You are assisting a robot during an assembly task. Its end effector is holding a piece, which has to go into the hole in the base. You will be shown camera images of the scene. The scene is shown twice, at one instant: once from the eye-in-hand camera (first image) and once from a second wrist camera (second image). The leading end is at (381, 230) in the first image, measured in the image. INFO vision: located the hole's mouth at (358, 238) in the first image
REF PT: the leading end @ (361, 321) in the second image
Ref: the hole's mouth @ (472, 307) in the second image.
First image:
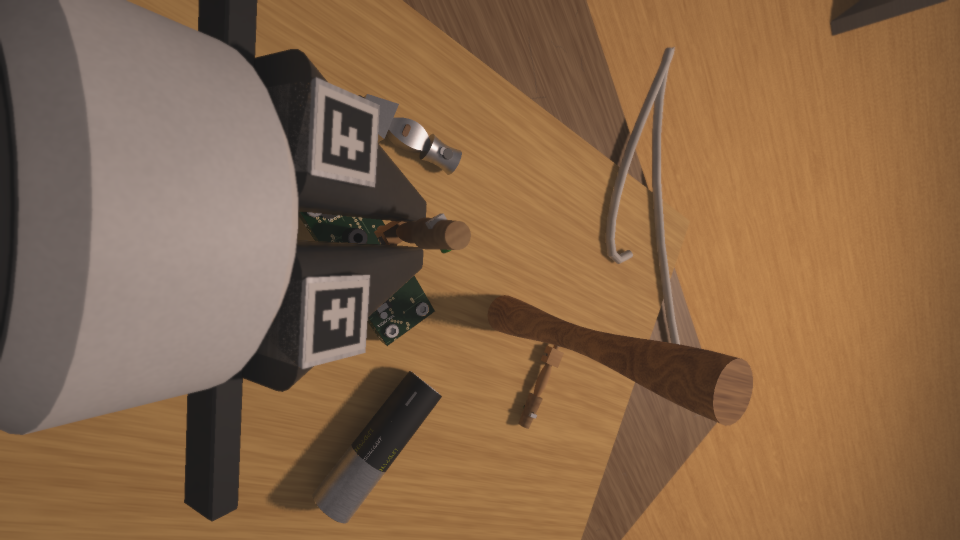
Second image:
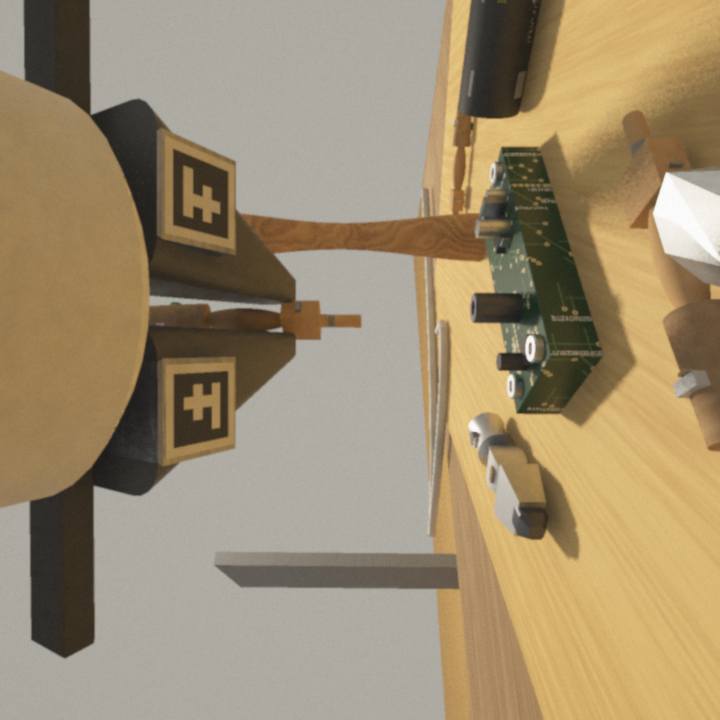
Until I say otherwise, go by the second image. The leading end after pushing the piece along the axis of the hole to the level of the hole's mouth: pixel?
(472, 322)

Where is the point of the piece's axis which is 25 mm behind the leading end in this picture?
(268, 320)

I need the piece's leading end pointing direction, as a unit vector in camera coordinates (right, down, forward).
[1.00, 0.01, 0.00]

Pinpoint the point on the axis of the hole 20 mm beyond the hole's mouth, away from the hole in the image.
(398, 307)

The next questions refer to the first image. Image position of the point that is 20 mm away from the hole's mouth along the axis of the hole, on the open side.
(371, 239)

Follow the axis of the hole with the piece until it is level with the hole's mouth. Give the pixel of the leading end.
(360, 229)

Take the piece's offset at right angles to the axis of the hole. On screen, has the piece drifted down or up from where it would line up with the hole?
Up

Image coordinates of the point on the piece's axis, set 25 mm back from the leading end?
(405, 232)

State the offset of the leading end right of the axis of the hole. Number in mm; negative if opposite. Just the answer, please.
0.9

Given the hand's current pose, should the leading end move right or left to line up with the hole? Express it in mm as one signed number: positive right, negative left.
-0.9

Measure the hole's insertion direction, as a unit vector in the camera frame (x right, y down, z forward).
[-0.50, -0.10, 0.86]
